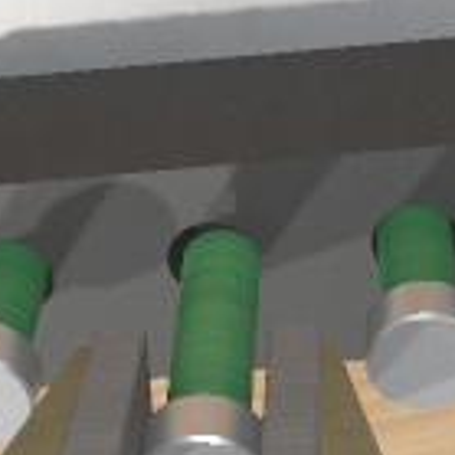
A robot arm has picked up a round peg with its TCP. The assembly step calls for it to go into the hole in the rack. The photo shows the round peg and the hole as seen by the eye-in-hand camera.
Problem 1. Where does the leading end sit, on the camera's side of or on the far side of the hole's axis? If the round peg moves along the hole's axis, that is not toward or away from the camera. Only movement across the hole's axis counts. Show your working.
Leading end at [221, 261], hole at [212, 260]
Gap along the axis ≈ 2.3 mm
Pushed straight in, it lands at [222, 251]
Its miss has a component of 9.6 px towards the camera
Scale that way ≈ 6.42 px/mm
Offset = 9.6 / 6.42 = 1.5 mm
Answer: Camera's side
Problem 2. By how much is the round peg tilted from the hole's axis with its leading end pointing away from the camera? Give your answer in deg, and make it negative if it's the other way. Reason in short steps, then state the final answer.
If it were straight, the round peg would be seen about 34° from end-on
It's seen about 36° from end-on
Its rear end leans 36 - 34 = 2° away from the camera, so its leading end points towards the camera
Answer: -2
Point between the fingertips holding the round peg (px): [211, 384]
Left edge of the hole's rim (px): [167, 255]
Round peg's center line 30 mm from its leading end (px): [208, 418]
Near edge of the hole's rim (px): [215, 223]
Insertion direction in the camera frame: [-0.04, -0.57, 0.82]
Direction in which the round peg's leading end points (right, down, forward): [-0.04, -0.60, 0.80]
